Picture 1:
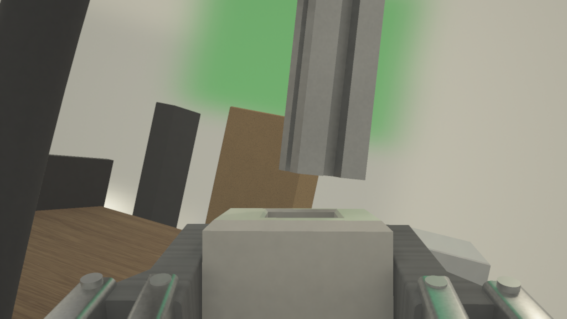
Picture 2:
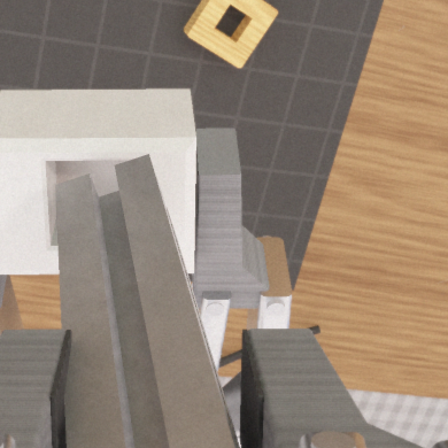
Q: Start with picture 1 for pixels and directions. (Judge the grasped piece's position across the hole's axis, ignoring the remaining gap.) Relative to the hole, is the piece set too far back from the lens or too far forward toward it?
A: Too far back from the lens, 3.9 mm.
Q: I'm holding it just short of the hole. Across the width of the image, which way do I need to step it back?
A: To the left.
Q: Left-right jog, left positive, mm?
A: 5.3 mm
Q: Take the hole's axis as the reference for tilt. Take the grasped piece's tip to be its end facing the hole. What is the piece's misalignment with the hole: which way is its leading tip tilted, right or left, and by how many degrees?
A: Left, 6 degrees
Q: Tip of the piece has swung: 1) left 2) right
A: 1
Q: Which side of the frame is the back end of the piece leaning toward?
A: Right
